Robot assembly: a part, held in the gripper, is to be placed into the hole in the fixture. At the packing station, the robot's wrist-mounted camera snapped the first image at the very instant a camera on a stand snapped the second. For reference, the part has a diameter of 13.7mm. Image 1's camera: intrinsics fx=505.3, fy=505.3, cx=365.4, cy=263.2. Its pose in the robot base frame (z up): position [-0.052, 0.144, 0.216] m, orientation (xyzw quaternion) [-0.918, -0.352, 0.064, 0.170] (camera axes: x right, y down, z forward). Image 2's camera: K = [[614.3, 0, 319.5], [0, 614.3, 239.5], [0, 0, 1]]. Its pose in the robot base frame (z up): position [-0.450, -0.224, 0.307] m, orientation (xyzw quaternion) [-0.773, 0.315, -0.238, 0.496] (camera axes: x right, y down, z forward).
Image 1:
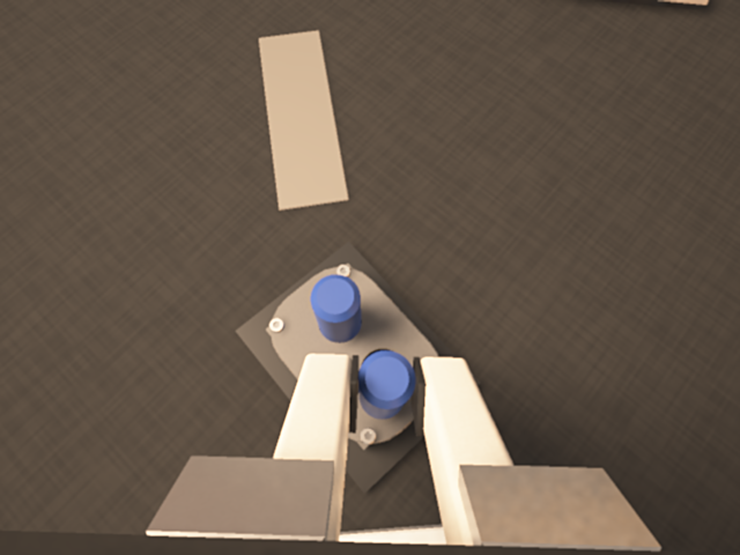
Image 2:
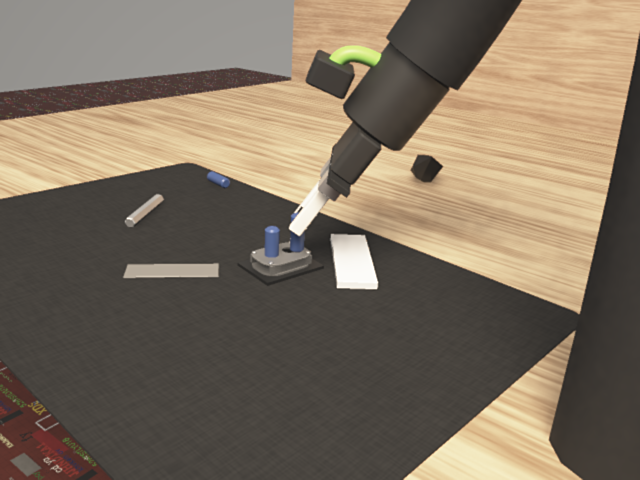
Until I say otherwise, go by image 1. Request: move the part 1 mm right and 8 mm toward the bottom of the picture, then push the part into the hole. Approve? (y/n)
No. That move goes the wrong way. Move the part 1 mm right and 8 mm toward the top of the picture. Then slide it straight in.
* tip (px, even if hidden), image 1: [381, 396]
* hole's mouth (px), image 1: [383, 370]
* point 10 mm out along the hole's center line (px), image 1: [384, 365]
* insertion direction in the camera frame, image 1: [0.00, 0.36, 0.93]
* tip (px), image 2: [296, 250]
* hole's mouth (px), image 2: [288, 249]
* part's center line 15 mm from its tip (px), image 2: [297, 236]
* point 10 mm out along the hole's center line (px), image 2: [289, 240]
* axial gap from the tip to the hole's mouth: 0 mm
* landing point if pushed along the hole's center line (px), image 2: [296, 250]
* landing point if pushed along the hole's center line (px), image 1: [381, 396]
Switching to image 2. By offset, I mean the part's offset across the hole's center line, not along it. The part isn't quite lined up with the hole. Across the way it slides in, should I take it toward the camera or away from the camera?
away
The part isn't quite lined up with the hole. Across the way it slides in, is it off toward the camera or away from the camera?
toward
